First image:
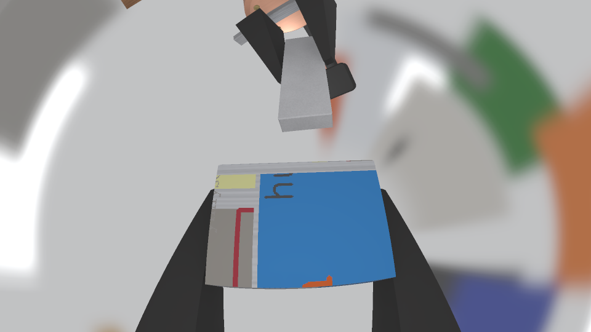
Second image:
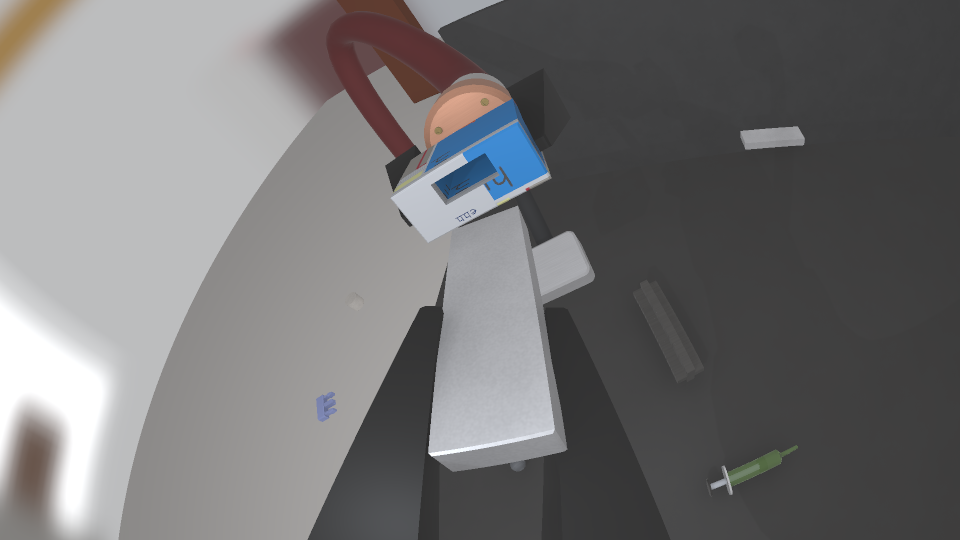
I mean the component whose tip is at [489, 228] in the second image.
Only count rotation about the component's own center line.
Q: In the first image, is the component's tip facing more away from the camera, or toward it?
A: toward
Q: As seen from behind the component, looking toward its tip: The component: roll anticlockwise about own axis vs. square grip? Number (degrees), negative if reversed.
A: 23
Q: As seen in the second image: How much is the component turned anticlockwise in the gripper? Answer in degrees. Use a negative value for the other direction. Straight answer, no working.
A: 23
